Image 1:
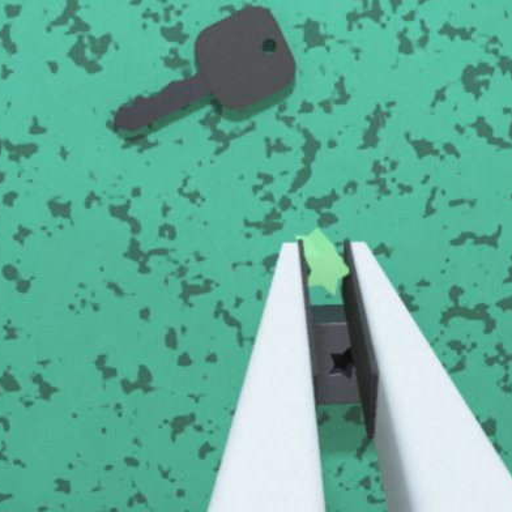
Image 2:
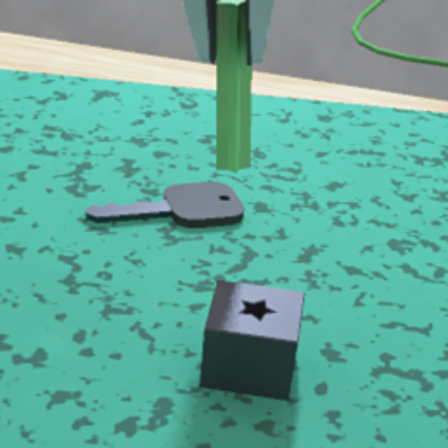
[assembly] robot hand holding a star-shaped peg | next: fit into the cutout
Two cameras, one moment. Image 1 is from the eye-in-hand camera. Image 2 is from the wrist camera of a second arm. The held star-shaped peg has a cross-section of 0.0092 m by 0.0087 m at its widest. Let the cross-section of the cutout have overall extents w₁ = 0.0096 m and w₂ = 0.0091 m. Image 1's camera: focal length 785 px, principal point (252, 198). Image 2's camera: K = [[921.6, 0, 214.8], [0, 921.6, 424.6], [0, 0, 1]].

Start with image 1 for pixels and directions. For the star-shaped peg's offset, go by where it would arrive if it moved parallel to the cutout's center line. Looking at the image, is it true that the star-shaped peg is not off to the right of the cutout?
Yes

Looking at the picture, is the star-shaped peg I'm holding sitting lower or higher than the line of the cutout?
higher

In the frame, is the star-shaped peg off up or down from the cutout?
up

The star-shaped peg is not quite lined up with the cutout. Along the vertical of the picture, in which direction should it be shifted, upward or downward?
Downward

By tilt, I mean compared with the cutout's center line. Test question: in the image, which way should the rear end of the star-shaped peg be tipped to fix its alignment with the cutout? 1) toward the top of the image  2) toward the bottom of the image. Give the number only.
2

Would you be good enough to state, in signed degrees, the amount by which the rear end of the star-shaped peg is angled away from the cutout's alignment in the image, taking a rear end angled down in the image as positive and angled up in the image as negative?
-5°

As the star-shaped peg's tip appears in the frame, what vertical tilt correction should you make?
Tip tilted up

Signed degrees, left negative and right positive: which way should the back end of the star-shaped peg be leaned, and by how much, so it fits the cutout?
+5°

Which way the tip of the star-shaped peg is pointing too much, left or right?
It points too much to the right.
